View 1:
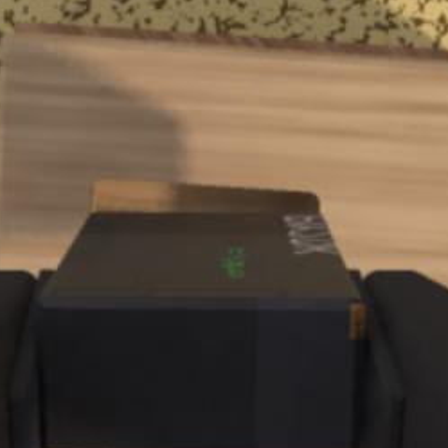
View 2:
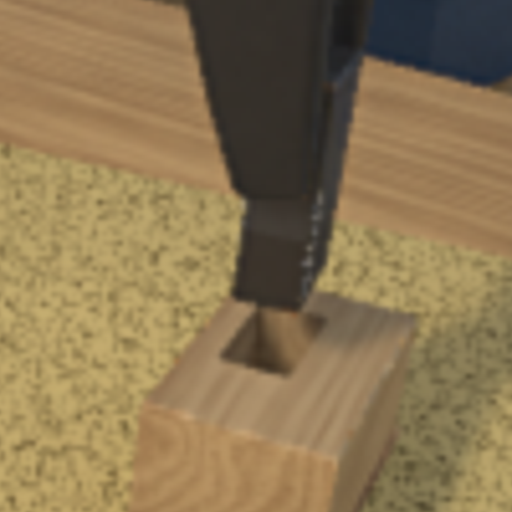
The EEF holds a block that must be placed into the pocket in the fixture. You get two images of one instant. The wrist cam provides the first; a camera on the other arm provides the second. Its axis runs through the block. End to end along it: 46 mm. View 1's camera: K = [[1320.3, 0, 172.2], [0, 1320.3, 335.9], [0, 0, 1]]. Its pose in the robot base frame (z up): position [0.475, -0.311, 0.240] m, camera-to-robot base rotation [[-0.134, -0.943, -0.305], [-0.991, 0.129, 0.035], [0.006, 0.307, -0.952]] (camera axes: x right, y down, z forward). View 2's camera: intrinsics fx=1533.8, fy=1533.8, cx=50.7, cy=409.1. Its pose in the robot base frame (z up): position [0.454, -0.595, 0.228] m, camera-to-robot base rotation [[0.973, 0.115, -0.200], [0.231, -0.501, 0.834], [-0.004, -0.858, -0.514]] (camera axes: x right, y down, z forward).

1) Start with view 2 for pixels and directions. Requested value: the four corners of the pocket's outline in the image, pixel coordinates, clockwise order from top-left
(260, 299), (329, 318), (289, 379), (215, 358)

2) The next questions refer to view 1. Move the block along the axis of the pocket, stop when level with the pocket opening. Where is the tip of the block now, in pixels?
(202, 251)

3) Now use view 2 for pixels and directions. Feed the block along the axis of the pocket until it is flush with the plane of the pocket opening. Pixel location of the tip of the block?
(271, 337)

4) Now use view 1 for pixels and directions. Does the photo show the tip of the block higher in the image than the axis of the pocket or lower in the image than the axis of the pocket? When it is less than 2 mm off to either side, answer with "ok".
ok

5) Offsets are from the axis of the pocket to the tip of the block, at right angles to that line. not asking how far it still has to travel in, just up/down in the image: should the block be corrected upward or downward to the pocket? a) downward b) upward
b

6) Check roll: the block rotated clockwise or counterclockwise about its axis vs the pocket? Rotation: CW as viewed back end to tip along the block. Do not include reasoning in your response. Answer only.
Counterclockwise

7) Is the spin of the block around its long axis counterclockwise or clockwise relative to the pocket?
Counterclockwise

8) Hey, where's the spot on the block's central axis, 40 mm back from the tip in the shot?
(199, 361)

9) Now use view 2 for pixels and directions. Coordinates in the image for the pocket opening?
(274, 337)

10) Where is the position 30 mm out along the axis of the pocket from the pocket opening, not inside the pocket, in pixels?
(295, 206)

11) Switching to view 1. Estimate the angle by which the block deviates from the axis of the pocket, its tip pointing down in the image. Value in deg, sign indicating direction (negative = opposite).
-1

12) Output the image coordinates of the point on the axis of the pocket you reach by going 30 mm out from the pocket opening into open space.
(212, 295)

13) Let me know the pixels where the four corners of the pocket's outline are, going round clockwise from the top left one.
(91, 177), (321, 192), (310, 312), (85, 299)

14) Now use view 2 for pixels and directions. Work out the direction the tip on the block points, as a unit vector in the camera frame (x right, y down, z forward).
[-0.07, 0.87, 0.50]

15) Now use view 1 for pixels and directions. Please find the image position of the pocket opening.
(202, 246)

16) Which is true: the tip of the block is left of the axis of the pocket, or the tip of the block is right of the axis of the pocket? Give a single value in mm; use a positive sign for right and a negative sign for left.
-0.1

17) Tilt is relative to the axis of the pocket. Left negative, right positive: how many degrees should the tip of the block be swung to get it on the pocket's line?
-3°

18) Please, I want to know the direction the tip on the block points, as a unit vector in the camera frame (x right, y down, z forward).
[0.04, -0.25, 0.97]

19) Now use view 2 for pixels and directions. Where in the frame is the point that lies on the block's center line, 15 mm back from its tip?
(290, 214)

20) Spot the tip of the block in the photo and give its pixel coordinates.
(279, 283)

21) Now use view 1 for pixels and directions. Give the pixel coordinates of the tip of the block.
(205, 270)

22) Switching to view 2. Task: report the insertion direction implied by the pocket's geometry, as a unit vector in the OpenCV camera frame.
[-0.06, 0.84, 0.54]

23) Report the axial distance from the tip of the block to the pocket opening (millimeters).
12.7 mm
